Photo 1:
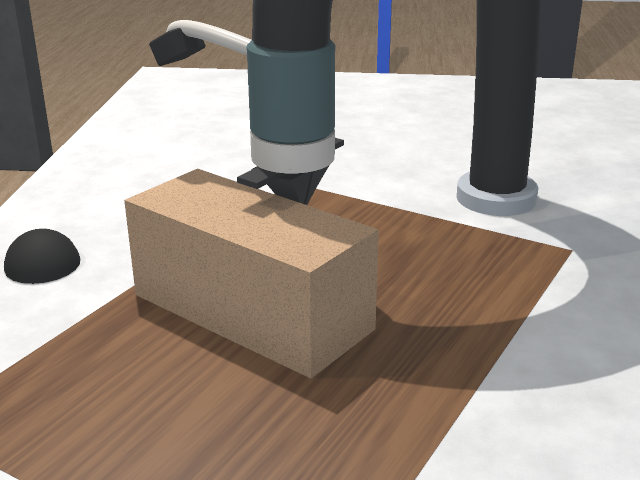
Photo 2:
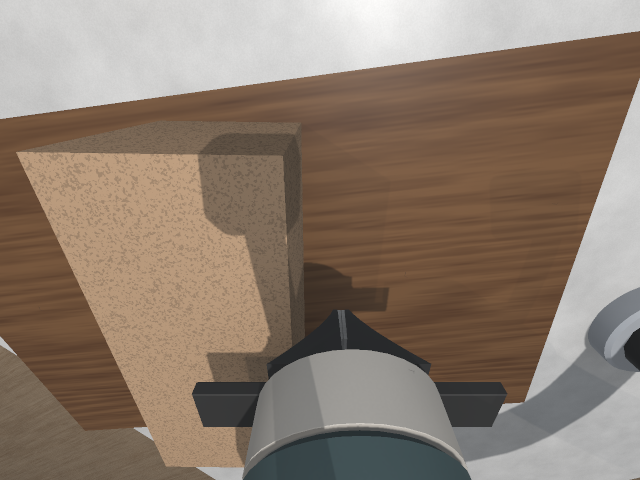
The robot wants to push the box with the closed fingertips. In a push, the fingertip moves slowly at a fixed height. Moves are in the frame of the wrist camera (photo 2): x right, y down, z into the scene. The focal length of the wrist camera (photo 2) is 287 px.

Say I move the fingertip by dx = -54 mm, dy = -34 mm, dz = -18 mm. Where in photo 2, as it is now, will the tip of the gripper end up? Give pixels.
(236, 263)

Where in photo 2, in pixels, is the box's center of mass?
(231, 300)

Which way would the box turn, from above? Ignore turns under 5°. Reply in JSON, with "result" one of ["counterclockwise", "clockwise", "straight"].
{"result": "counterclockwise"}

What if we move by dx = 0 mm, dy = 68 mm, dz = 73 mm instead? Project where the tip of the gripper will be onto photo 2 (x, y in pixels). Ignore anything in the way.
(334, 378)

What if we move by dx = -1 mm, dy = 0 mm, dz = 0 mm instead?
(338, 320)
